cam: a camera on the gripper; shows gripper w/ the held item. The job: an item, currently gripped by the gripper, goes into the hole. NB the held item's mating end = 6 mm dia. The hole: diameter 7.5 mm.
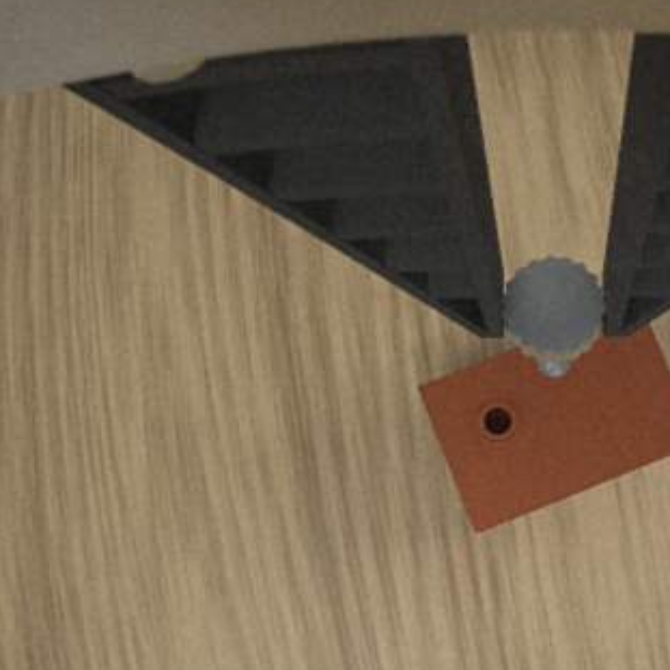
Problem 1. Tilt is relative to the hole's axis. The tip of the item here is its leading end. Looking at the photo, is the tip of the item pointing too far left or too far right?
It's pointing too far right.
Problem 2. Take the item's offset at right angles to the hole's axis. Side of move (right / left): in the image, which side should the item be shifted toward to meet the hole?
Left
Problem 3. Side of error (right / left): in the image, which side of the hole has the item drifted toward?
Right
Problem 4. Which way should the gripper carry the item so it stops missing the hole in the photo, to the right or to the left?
It should carry it to the left.
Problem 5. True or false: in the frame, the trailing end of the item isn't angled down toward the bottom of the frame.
True
